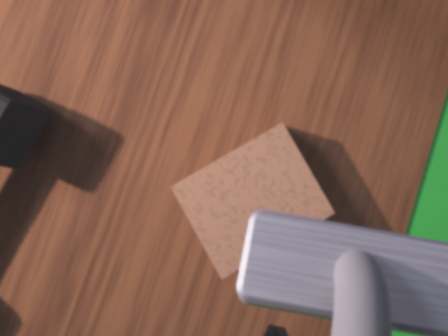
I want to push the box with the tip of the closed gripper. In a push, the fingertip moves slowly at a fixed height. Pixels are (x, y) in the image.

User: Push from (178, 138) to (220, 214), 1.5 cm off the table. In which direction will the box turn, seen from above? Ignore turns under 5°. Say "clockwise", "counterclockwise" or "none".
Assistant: counterclockwise
